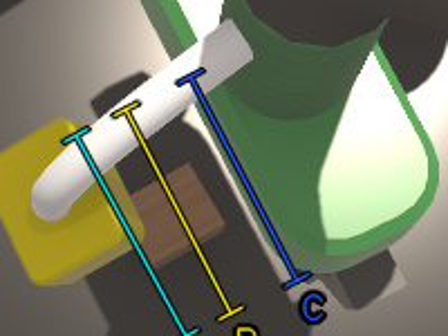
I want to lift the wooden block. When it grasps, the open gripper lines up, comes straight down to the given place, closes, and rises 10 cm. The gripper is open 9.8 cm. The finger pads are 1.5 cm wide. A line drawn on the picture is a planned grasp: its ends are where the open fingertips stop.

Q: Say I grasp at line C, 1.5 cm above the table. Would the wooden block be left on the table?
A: Yes.
